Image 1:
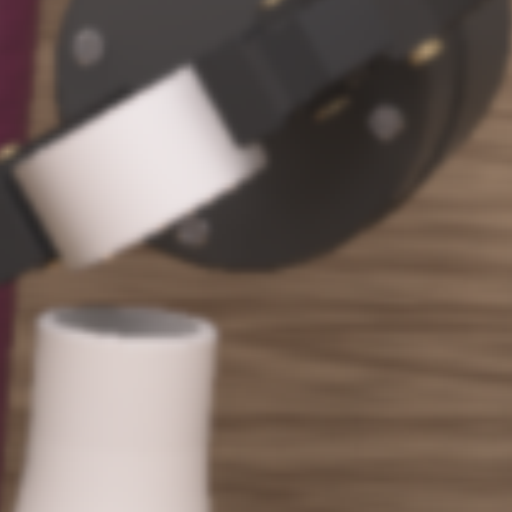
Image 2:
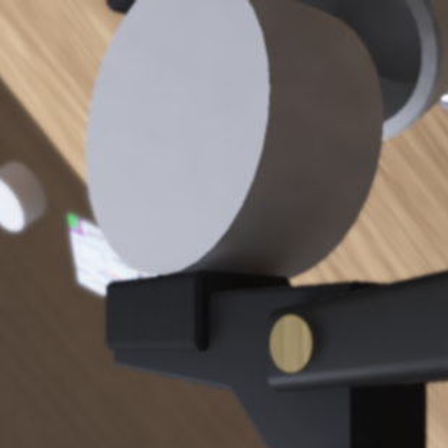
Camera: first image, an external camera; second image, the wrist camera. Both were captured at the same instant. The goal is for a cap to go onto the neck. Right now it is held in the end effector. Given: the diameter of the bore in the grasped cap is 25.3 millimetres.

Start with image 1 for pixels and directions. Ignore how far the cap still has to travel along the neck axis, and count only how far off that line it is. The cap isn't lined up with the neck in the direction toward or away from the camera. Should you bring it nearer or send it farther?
Farther

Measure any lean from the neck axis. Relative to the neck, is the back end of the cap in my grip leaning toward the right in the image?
No

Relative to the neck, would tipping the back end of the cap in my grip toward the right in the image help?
Yes

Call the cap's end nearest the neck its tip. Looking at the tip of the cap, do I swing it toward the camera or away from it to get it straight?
Away

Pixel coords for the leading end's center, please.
(170,217)

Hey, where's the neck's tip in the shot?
(127,323)

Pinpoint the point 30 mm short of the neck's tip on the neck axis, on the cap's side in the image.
(143,98)

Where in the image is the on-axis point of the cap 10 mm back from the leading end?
(132,151)

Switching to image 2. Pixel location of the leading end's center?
(276,149)

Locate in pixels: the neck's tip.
(344,49)

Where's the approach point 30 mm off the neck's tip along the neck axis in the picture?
(184,164)

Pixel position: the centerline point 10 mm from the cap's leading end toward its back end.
(208,135)

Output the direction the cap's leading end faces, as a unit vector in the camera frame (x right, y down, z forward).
[0.79, 0.00, 0.62]

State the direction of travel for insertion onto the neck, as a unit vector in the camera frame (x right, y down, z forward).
[0.63, -0.57, 0.52]

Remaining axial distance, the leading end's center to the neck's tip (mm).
15 mm

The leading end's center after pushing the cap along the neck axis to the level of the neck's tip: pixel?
(346,95)

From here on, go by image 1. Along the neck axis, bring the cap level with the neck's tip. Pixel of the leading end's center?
(161,330)
